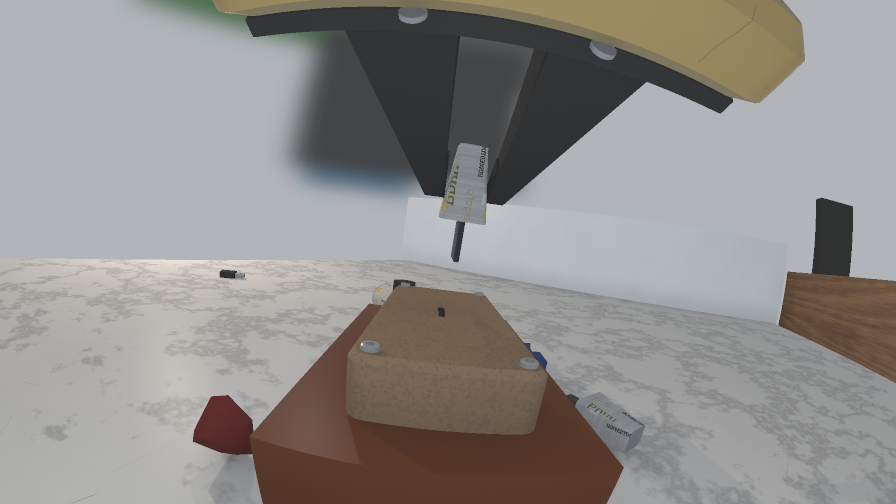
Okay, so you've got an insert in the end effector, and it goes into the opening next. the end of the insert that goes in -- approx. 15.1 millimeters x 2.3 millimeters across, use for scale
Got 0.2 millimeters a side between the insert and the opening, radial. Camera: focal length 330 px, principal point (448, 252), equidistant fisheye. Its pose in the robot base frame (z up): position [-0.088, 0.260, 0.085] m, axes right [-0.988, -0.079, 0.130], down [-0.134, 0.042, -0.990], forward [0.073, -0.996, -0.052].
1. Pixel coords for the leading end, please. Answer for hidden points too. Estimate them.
(454, 258)
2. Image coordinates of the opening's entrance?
(441, 311)
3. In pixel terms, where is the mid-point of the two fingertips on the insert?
(464, 196)
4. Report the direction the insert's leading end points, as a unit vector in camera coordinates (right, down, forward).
[-0.16, 0.98, 0.15]
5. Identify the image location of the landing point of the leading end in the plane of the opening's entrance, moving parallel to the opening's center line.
(448, 306)
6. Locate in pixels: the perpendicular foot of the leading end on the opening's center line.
(448, 260)
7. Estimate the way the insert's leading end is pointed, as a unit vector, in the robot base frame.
[0.04, -0.10, -0.99]
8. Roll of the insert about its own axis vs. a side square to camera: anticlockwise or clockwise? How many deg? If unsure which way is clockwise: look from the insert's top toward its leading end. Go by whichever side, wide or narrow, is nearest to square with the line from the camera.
anticlockwise, 7°
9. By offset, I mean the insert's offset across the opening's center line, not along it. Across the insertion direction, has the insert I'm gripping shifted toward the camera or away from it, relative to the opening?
It has shifted away from the camera.
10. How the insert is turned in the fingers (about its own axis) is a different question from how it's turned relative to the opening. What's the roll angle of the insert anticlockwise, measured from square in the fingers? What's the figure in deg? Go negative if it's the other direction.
4
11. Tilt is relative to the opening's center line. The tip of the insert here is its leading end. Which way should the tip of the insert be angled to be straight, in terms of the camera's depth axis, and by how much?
Toward the camera, 6°
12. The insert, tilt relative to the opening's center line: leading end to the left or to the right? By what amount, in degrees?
left, 2°
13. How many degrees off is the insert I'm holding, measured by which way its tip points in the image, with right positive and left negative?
-2°
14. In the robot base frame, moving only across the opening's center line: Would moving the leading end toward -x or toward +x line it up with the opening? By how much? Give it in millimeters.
+x, 1.7 mm
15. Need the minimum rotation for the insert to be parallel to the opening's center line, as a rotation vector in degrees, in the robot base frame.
[6, 2, 0]
